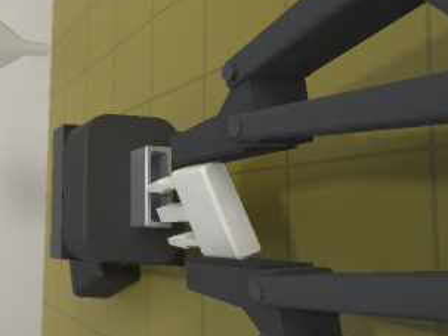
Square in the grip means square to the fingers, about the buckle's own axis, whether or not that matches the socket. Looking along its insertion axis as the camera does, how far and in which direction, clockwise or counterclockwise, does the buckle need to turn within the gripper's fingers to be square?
It needs to turn 16° clockwise in the fingers.
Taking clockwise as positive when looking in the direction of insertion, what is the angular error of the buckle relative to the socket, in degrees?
-23°
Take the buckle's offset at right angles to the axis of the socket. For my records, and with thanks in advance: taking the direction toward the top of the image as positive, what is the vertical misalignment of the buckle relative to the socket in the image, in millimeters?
-10.1 mm
